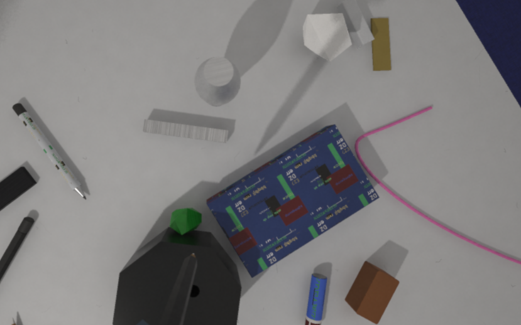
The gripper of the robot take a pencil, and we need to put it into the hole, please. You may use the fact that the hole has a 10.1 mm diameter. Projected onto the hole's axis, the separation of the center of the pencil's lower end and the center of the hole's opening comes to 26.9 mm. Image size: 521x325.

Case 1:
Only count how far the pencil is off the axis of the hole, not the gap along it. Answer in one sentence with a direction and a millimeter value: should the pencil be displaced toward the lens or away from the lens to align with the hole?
It should be displaced 38.0 mm away from the lens.
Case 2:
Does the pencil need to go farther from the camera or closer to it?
Farther from the camera, by 38.0 mm.
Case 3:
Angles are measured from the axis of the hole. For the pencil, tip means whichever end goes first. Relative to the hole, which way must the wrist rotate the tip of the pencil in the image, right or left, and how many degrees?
Left, 2 degrees
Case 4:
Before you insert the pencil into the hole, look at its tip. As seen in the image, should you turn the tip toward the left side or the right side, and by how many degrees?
The left side, 2 degrees
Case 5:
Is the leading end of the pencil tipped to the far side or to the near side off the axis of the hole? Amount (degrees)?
far side, 3°
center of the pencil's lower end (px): (193,254)
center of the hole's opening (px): (193,291)
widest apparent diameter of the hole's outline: 13 px
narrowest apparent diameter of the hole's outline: 12 px
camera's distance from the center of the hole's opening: 28.9 cm
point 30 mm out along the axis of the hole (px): (191,309)
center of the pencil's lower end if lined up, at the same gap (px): (191,307)
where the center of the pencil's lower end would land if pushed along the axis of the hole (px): (195,243)
